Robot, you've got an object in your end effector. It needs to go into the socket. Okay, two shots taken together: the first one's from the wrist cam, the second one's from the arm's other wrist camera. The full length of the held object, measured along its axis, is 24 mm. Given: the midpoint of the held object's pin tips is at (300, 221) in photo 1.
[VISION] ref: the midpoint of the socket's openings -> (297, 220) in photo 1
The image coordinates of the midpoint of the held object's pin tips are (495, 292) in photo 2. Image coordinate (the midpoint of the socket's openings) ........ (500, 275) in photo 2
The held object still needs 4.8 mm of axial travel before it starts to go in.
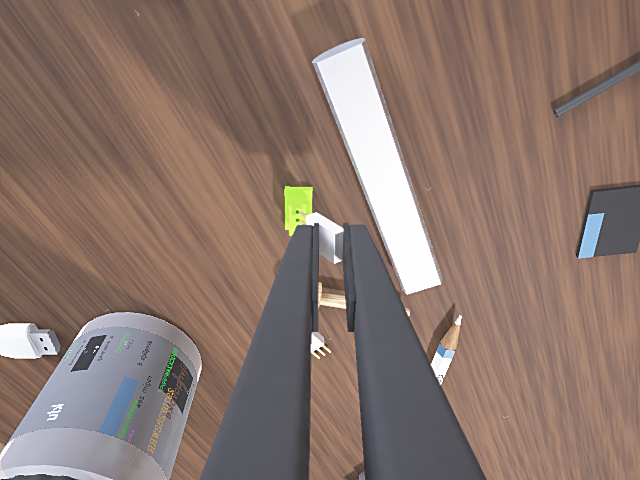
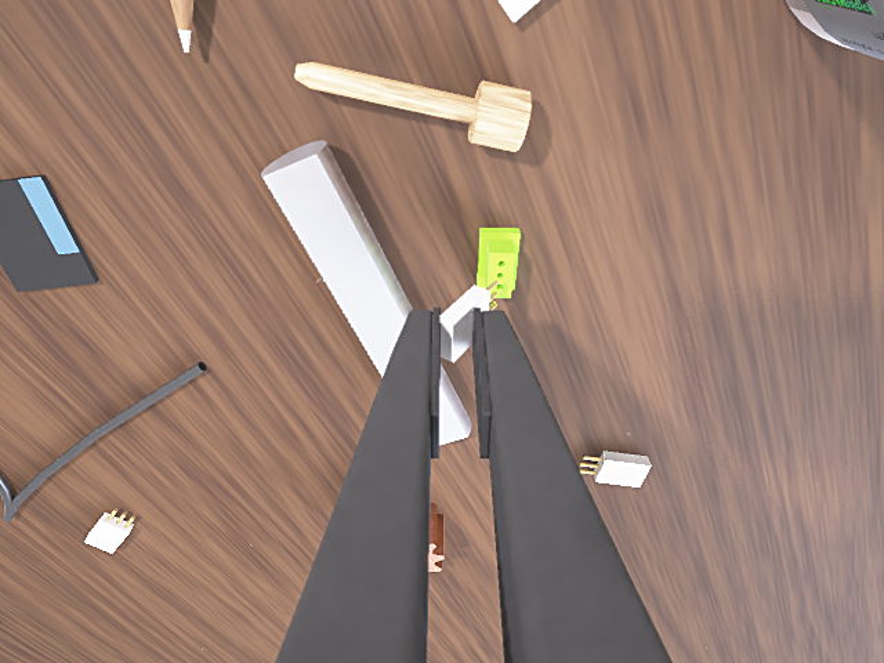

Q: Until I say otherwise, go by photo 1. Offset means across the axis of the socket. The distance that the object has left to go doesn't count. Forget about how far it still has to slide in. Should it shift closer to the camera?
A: No
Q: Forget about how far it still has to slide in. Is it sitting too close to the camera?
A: Yes
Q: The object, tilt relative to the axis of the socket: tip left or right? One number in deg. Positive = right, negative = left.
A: -34
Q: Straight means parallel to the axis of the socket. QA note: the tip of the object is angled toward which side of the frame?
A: Left
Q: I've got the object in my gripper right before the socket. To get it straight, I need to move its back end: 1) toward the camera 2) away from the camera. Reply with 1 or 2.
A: 2
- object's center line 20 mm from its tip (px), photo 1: (332, 242)
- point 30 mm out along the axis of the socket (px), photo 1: (293, 266)
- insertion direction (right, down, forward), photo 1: [0.00, -0.54, 0.84]
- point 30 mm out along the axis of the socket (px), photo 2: (510, 341)
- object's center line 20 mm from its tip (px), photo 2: (454, 332)
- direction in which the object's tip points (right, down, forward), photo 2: [0.57, -0.53, 0.64]
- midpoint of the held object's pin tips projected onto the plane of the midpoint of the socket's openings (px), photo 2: (494, 283)
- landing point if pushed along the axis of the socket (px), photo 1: (301, 215)
